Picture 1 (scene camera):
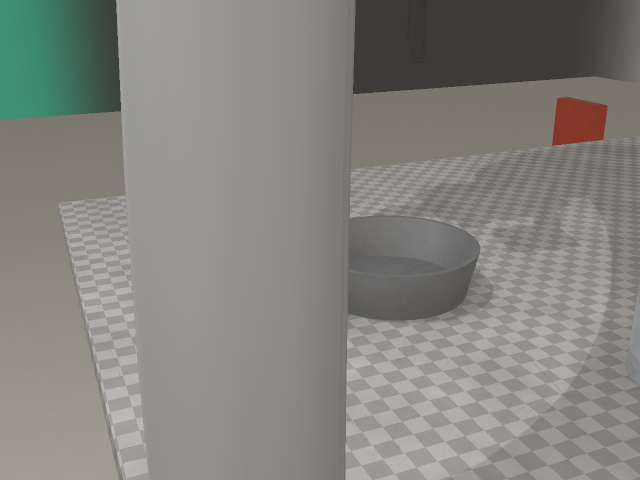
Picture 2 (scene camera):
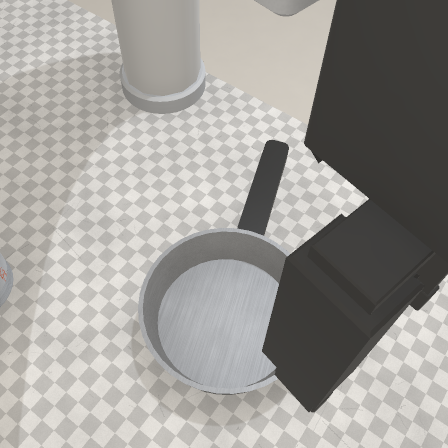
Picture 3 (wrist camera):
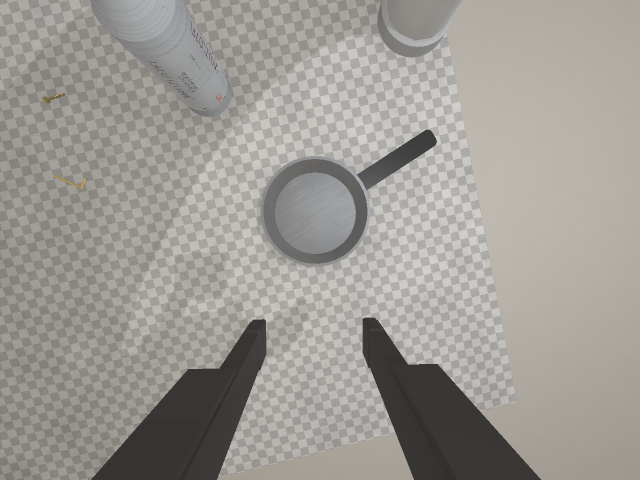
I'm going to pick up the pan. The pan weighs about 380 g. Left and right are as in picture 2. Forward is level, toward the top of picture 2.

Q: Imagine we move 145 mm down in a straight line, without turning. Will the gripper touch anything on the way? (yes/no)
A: no
